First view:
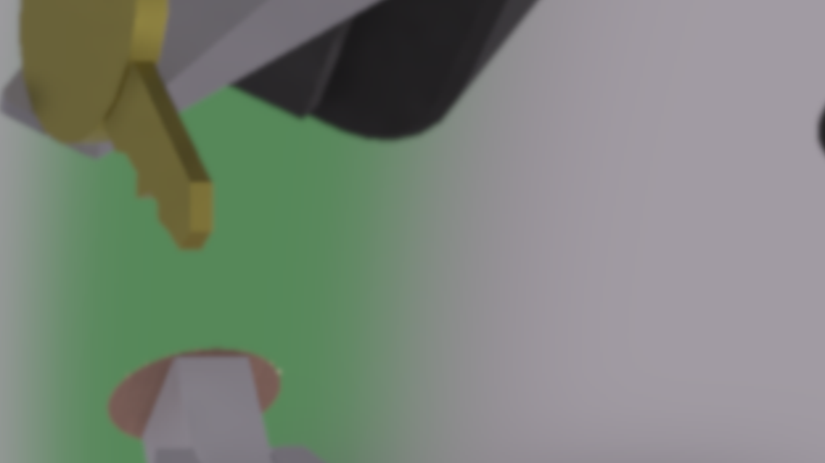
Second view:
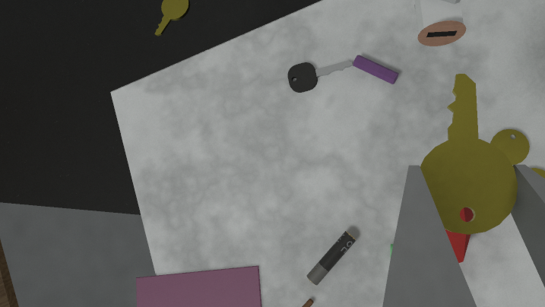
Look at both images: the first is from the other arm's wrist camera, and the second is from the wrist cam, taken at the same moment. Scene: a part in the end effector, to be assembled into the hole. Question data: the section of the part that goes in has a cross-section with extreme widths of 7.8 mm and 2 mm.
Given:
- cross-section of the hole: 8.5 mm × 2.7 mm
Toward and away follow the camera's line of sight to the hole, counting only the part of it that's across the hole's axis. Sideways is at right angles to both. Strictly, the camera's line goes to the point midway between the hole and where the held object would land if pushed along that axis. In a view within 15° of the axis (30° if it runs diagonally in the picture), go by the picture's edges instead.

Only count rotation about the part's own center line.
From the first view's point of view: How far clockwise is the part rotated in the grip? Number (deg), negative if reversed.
9.0
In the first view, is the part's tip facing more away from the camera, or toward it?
Toward
